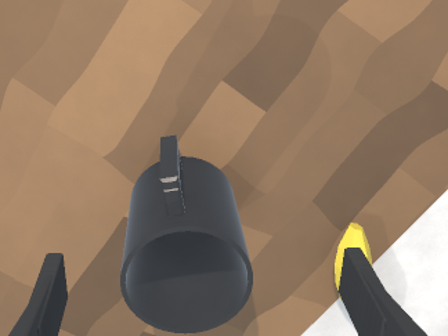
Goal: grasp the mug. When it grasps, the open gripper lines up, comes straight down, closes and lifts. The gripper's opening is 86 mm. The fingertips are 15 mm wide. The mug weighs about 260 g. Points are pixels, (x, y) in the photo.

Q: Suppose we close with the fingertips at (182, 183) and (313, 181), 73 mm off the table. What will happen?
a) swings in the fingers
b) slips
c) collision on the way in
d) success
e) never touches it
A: c
